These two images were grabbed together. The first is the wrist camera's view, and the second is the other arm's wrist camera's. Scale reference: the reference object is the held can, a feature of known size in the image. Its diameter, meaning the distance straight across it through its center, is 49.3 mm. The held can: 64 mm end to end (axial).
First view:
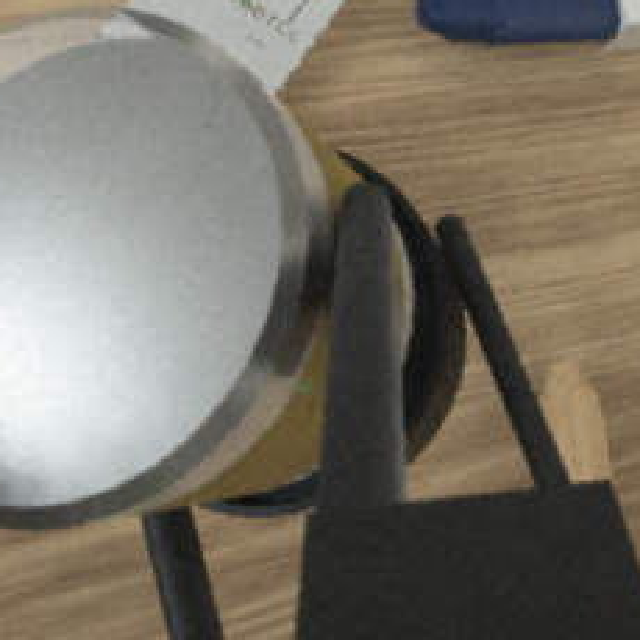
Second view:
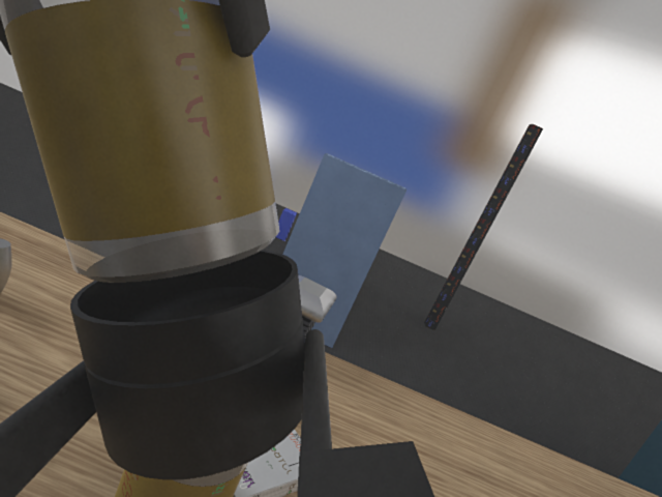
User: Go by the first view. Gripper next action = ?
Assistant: Tilt the held can's rear end 3° right, pivoting on its leading end. Move the held can 1 mm right and 1 mm down in the image. Then push it straight in.
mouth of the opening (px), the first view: [267, 318]
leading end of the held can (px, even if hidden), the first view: [247, 307]
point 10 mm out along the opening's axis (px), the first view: [251, 311]
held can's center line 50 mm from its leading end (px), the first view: [108, 264]
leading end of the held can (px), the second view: [184, 251]
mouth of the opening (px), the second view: [191, 278]
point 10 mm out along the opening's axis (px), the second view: [185, 240]
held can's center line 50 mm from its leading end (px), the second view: [138, 37]
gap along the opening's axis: 7 mm
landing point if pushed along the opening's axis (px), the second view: [188, 276]
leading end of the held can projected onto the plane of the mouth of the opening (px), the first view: [258, 311]
